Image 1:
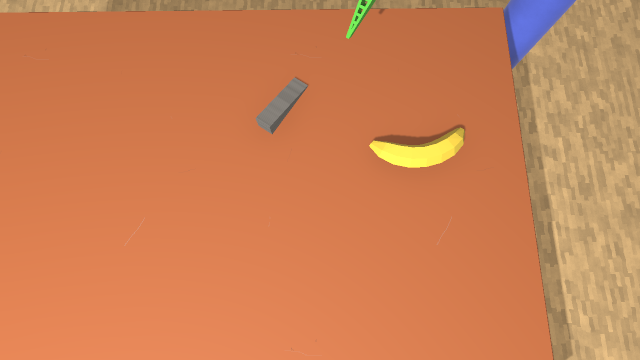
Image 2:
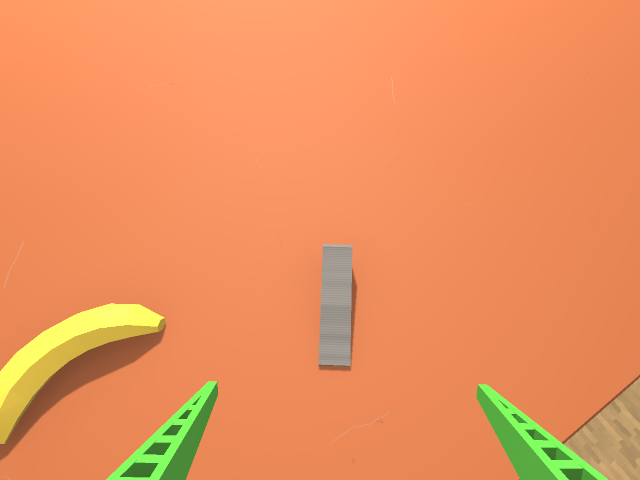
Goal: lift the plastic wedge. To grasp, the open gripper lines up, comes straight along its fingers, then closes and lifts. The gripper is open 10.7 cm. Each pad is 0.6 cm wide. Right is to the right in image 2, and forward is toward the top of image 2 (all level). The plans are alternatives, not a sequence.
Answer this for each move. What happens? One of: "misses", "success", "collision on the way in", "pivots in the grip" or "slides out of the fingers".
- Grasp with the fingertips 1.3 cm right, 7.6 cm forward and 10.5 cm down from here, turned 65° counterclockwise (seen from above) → slides out of the fingers
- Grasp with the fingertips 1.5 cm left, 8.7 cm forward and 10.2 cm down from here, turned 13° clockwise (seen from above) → success
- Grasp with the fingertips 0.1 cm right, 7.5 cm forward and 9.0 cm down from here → misses
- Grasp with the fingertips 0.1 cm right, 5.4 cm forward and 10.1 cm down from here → success
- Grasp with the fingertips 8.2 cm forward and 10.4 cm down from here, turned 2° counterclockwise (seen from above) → success
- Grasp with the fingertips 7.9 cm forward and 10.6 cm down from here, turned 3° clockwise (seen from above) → success
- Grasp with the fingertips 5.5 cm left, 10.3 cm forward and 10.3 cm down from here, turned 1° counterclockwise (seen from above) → collision on the way in
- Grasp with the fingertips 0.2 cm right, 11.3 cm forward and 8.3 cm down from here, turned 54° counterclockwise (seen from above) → misses
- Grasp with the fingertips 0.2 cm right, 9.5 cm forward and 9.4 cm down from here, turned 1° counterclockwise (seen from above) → success
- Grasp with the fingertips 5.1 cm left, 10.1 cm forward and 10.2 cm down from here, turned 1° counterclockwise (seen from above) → collision on the way in
